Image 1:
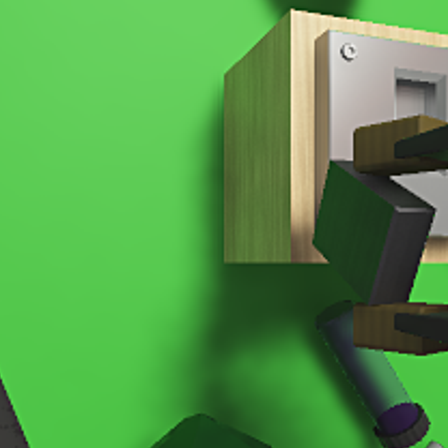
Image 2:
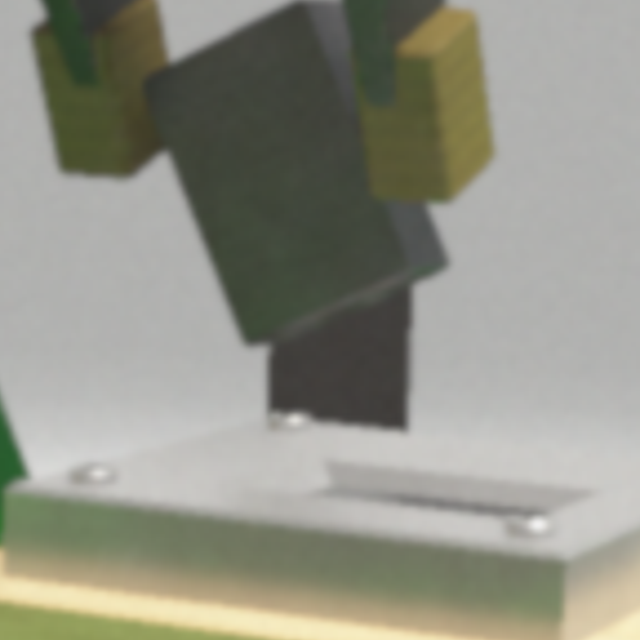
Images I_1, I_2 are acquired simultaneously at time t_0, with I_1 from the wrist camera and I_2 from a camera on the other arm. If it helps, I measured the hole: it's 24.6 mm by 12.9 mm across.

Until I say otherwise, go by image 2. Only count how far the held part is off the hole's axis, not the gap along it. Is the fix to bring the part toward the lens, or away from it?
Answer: Toward the lens, 39 mm.

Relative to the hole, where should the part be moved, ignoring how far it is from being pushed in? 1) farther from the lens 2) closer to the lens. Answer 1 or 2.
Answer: 2

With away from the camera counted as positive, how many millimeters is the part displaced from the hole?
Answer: 39 mm

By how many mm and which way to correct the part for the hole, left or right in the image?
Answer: 7 mm right

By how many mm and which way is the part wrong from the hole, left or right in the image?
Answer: 7 mm left

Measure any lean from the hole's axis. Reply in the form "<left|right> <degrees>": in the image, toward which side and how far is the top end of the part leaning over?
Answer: left 23

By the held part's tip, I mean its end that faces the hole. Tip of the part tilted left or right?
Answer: Right

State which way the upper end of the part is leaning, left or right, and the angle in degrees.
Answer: Left, 23 degrees

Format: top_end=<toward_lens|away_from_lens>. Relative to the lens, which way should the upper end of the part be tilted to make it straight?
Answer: top_end=toward_lens
